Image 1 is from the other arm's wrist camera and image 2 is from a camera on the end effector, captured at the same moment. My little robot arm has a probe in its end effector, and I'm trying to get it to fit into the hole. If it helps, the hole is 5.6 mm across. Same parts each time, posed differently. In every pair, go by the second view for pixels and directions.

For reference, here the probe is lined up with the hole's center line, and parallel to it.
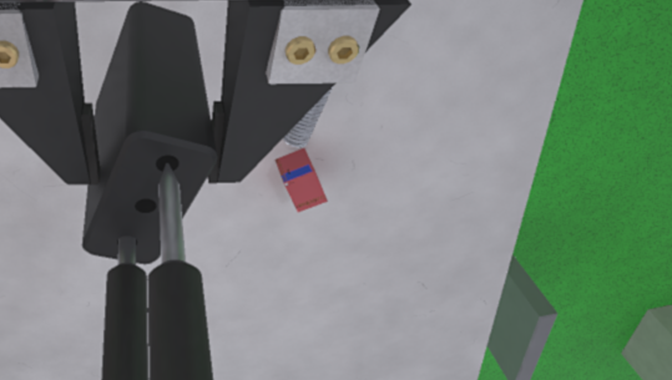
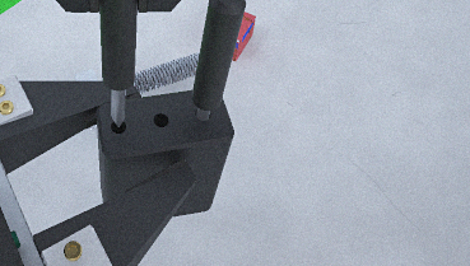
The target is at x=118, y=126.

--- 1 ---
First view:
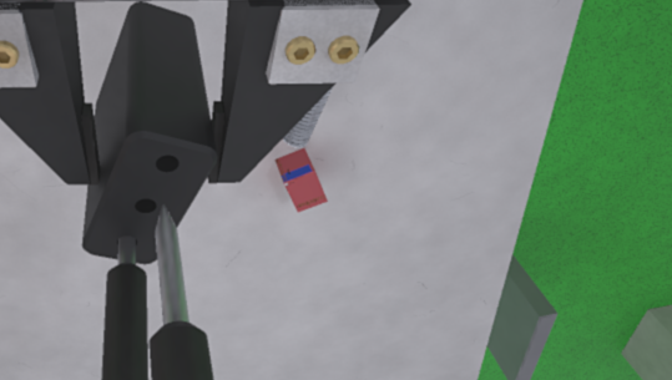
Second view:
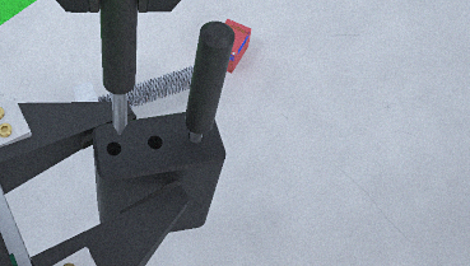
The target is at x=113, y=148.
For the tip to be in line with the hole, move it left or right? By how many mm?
2.2 mm left

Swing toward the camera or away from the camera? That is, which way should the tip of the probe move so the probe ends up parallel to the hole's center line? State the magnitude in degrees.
3° away

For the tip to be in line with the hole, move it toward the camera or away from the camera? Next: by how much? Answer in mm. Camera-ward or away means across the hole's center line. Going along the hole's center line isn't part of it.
0.3 mm away

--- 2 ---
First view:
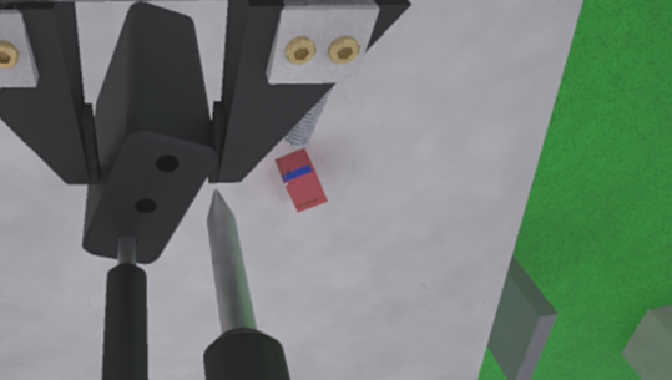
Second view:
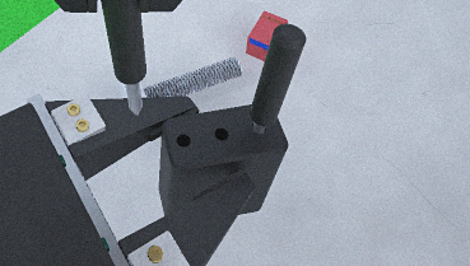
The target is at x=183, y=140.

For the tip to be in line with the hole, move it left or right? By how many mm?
18.2 mm right

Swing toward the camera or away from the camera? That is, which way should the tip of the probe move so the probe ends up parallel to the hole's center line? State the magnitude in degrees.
3° toward

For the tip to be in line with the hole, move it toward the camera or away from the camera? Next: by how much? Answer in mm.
3.9 mm away

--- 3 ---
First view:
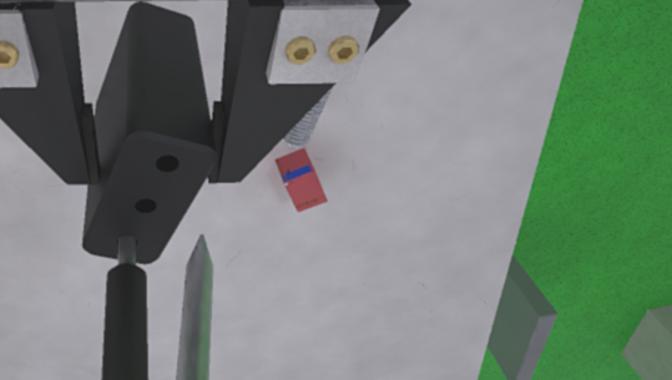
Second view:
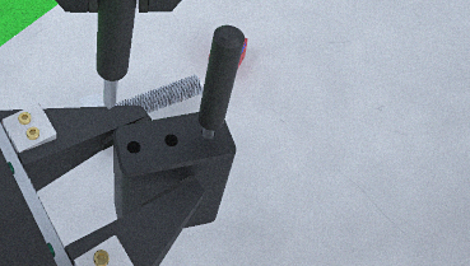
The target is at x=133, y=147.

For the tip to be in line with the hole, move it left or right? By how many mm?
9.6 mm right

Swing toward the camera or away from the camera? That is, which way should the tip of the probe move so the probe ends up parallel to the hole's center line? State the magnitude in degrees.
8° toward

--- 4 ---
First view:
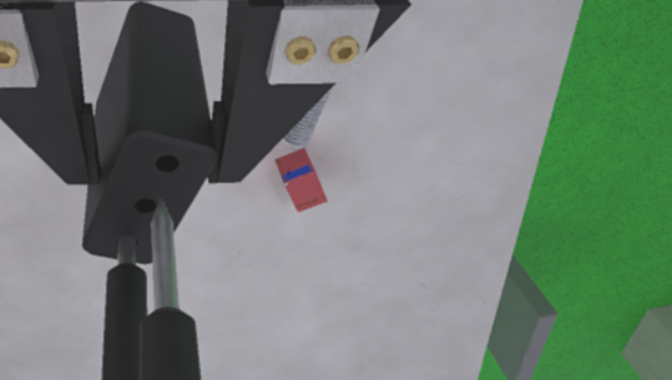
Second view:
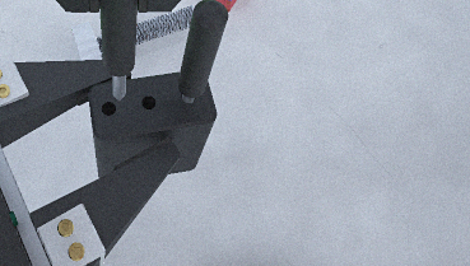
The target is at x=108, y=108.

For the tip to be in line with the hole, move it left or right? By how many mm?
4.0 mm left

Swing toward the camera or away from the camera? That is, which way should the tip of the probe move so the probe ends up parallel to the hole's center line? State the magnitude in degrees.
0°

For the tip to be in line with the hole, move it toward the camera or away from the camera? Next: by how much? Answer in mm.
0.0 mm
